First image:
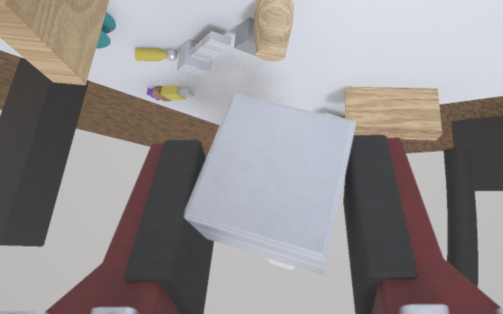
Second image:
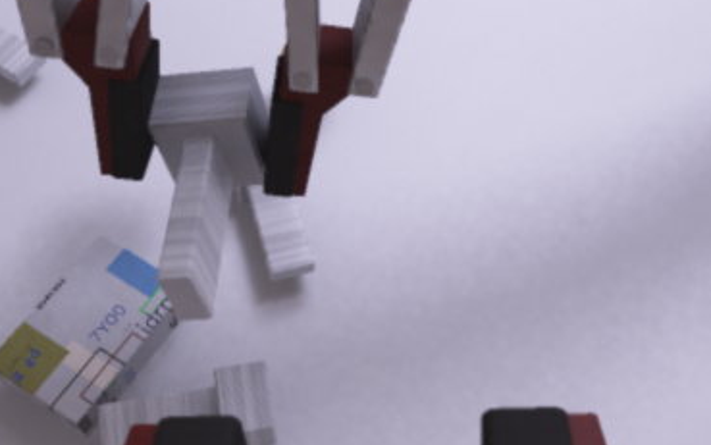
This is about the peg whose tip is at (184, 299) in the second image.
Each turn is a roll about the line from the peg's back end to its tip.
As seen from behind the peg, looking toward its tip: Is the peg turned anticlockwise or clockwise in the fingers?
Clockwise
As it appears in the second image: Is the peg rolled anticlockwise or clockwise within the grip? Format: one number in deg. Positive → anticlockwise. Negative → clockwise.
+16
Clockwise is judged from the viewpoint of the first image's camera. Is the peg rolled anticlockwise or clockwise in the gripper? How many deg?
16° clockwise
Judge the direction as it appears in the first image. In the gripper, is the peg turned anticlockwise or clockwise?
Clockwise
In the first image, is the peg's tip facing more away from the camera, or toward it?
Away
